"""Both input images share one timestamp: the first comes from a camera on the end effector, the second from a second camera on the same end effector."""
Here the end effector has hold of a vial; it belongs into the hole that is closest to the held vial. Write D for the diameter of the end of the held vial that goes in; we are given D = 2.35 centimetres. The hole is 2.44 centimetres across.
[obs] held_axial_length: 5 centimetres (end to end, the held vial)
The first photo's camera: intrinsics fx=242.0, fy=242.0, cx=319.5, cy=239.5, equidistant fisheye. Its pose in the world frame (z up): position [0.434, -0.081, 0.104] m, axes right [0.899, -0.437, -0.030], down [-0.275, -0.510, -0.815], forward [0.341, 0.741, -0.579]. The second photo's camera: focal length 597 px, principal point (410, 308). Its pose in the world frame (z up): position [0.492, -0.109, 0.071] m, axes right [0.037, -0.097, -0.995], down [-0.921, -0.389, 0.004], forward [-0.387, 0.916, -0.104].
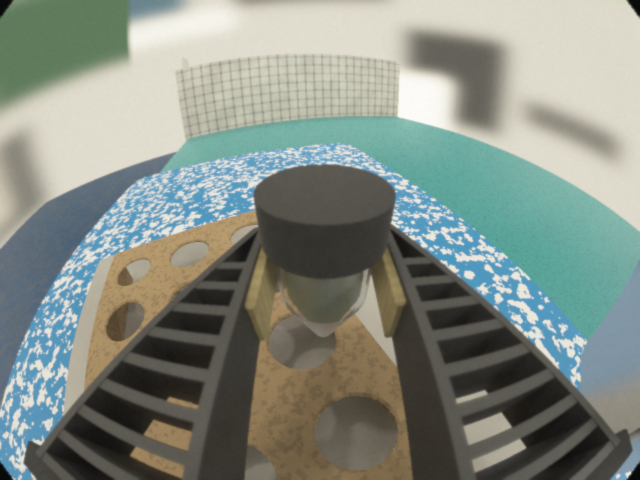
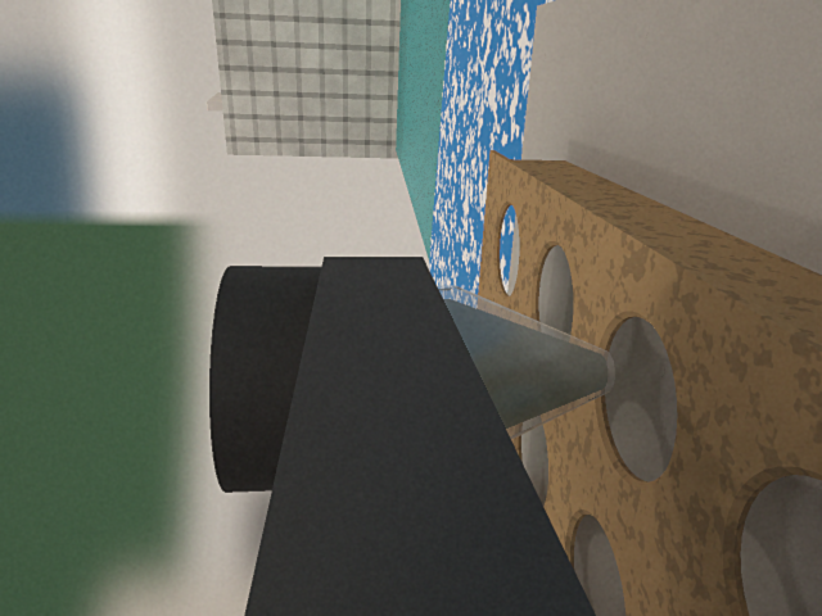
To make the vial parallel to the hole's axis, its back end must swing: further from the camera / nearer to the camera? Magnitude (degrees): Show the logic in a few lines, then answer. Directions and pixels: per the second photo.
If it were straight, the vial would be seen about 66° from end-on
It's seen about 64° from end-on
Its back end leans 66 - 64 = 2° nearer to the camera, so its tip points further from the camera
Answer: further, 2°

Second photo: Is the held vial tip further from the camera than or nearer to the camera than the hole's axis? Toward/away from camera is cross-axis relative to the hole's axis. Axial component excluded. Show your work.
The second photo: tip at (605, 371), hole at (629, 397)
The first photo: tip at (323, 329), hole at (301, 338)
Let g be the gap along the axis, d the offset away from the second photo's camera, and s the offset downward in the second photo
s ≈ -3.8 mm
In the second photo it looks 2.9 mm out along the axis: 0.9 g + 0.43 d + 0.01 s = 2.9
In the first photo it looks 7.5 mm across the axis (right is positive): -0.72 d - 0.7 s = 7.5
Solving: g = 6.5 mm, d = -6.7 mm
Answer: nearer

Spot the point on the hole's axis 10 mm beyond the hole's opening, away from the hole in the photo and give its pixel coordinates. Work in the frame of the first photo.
(299, 322)

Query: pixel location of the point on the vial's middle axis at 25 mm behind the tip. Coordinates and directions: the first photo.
(323, 277)

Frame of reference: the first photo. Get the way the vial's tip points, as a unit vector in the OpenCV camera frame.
[0.00, 0.81, 0.59]

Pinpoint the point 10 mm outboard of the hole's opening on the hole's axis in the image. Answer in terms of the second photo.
(565, 399)

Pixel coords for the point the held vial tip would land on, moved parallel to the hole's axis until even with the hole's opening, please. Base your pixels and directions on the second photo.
(650, 370)

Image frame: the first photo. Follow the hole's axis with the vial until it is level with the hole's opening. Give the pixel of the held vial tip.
(323, 339)
